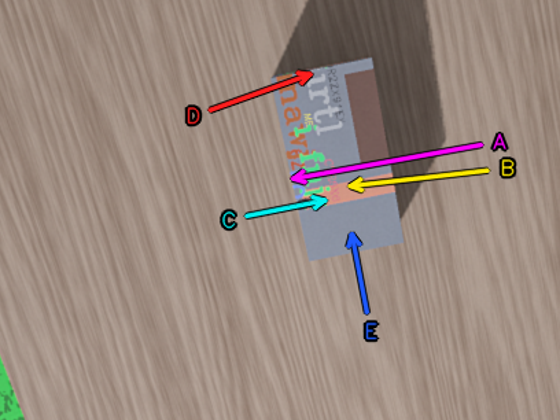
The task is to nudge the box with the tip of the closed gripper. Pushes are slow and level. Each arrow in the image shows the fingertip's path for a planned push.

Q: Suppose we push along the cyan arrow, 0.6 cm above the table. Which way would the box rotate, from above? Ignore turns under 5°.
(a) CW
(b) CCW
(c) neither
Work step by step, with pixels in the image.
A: The push goes from [246, 215] to [324, 200].
In the image, it goes mostly right.
The center of mass is at [337, 158].
The push's line passes below the center of mass.
Pushing right, below the center of mass, turns it counterclockwise.
Answer: b
